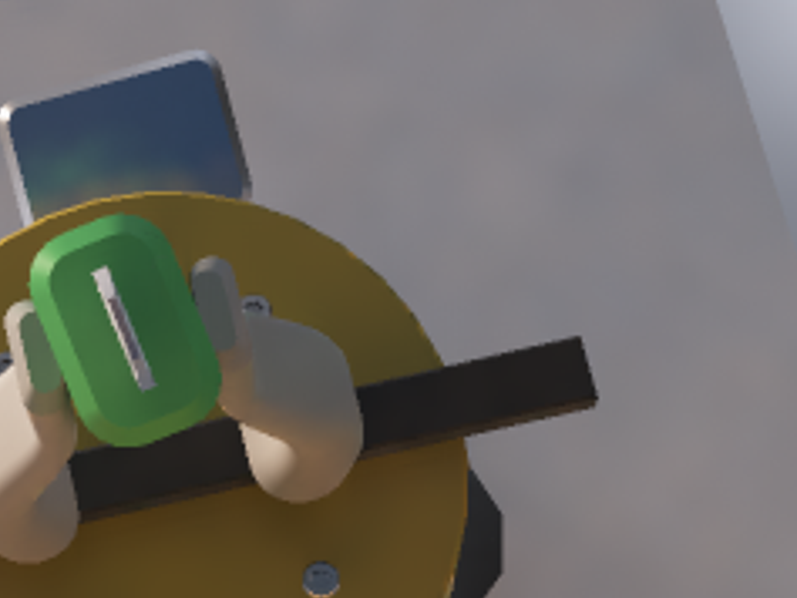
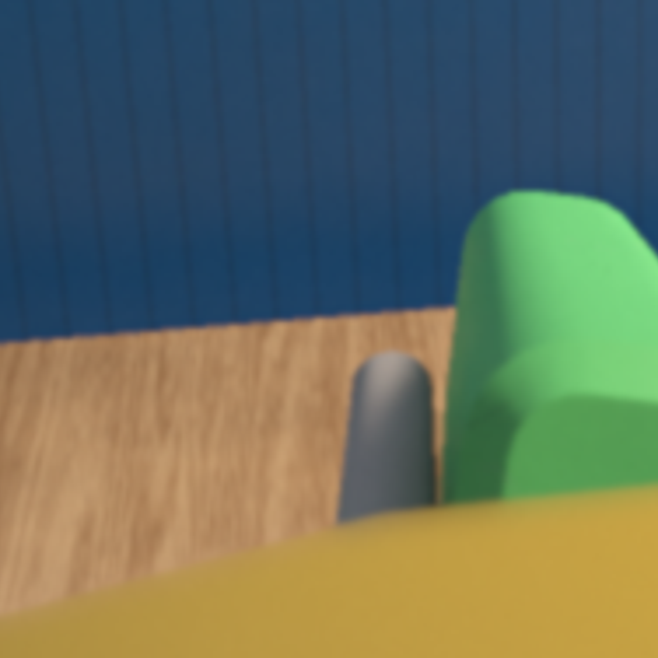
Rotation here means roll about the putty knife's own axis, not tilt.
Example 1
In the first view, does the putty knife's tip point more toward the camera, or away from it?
toward

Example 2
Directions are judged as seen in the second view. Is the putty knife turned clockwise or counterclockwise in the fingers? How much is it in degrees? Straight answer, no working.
9° clockwise

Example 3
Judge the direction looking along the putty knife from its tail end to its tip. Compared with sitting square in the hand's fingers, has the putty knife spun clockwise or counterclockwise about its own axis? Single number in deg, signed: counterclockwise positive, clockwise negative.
-9
